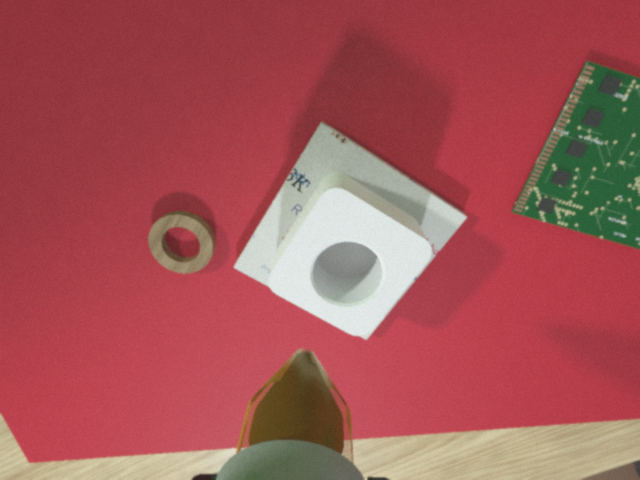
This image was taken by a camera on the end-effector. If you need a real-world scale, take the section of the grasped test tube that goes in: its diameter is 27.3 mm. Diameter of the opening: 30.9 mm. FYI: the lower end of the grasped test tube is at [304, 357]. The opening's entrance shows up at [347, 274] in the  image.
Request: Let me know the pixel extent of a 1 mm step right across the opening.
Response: 2.3

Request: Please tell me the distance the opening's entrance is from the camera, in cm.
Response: 18.4 cm

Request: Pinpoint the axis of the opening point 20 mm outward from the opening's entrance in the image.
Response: [349, 298]

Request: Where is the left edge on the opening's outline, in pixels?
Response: [312, 274]

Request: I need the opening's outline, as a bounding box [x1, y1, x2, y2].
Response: [312, 242, 382, 304]

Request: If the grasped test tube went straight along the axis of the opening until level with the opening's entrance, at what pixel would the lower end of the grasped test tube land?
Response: [312, 271]

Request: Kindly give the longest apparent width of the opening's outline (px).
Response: 70

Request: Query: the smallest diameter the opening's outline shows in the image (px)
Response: 62

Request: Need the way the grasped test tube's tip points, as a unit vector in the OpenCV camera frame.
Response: [0.03, -0.40, 0.92]

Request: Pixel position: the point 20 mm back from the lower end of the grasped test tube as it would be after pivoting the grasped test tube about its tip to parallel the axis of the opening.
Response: [299, 406]

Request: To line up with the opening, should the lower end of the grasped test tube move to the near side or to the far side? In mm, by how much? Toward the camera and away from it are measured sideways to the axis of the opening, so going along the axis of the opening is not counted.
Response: 1.4 mm to the far side

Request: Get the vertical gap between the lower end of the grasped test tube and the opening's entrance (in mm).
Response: 57.8

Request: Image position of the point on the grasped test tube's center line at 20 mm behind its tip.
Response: [299, 406]
